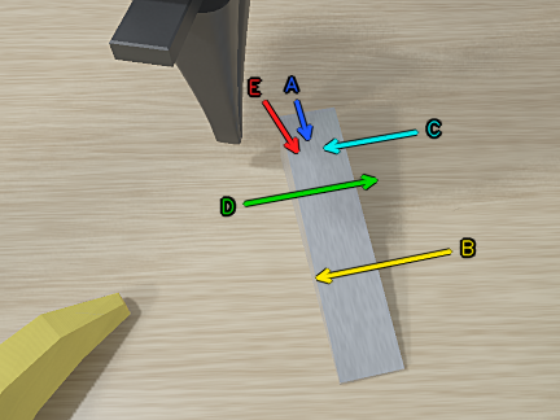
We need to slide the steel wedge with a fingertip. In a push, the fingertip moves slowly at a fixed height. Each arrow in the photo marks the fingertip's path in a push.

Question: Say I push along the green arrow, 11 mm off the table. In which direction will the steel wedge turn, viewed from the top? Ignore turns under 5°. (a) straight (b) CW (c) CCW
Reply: b

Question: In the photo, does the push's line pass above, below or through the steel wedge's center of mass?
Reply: Above it

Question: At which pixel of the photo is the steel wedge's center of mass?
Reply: (327, 210)

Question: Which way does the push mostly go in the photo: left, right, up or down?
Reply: right
